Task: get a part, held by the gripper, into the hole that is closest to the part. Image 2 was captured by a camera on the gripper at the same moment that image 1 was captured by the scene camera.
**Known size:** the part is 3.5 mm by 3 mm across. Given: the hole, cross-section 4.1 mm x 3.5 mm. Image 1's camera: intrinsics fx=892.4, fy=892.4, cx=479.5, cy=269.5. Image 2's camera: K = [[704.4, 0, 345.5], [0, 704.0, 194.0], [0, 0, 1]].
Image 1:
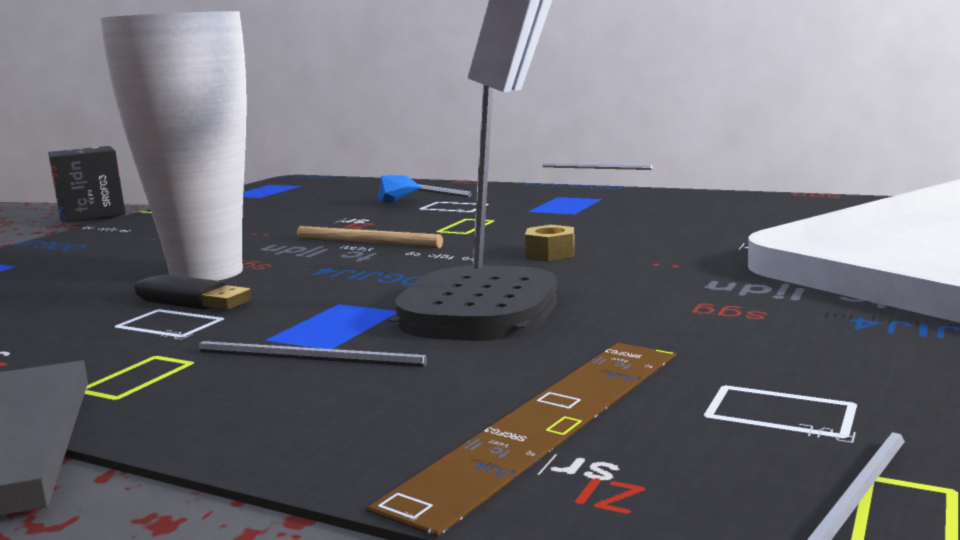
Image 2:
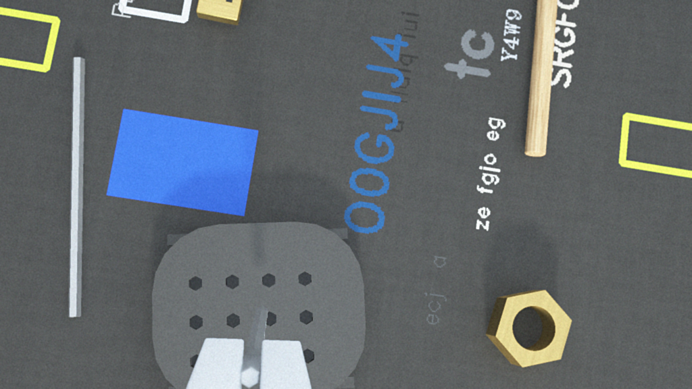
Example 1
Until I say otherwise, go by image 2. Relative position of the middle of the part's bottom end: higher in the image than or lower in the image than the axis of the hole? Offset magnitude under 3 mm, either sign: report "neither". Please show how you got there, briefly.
Tip at (261, 312), hole at (269, 318)
Gap along the axis ≈ 7.0 mm
Pushed straight in, it lands at (262, 311)
Its miss has a component of 7.7 px toward the top of the picture
Scale that way ≈ 3.73 px/mm
Offset = 7.7 / 3.73 = 2.1 mm
Answer: neither
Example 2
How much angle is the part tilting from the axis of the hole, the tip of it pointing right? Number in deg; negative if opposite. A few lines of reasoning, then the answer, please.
Tip at (261, 312)
50 mm back along its center line: (254, 349)
If it were straight, that would be at (254, 319)
The difference has a component of 1.3 px right
At about 5.26 px/mm, that's 1.3 / 5.26 = 0.2 mm
Its tail end leans asin(0.2 / 50) = 0° that way
Answer: 0
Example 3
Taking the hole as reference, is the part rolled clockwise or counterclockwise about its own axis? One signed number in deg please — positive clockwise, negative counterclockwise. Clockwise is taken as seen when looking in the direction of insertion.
5
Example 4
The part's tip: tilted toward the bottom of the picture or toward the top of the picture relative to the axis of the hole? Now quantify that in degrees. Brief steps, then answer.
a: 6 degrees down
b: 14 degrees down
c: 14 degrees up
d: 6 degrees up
Tip at (261, 312)
50 mm back along its center line: (254, 349)
If it were straight, that would be at (254, 319)
The difference has a component of 29.7 px toward the bottom of the picture
At about 5.31 px/mm, that's 29.7 / 5.31 = 5.6 mm
Its tail end leans asin(5.6 / 50) = 6° that way, so its tip points toward the top of the picture
Answer: d
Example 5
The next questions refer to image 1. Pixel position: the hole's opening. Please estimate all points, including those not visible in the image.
(486, 286)
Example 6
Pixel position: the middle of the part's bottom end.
(477, 267)
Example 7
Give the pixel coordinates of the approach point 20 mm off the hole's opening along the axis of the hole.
(483, 228)
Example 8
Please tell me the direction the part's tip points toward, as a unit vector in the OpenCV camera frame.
[-0.06, 0.95, 0.29]
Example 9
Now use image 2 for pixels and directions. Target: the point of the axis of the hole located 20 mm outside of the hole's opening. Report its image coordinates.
(268, 322)
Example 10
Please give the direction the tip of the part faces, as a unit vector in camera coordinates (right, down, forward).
[-0.09, 0.02, 1.00]
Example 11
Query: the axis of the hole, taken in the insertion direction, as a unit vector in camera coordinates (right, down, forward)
[-0.09, 0.14, 0.99]
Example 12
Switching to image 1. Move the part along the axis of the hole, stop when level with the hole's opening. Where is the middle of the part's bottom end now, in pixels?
(478, 287)
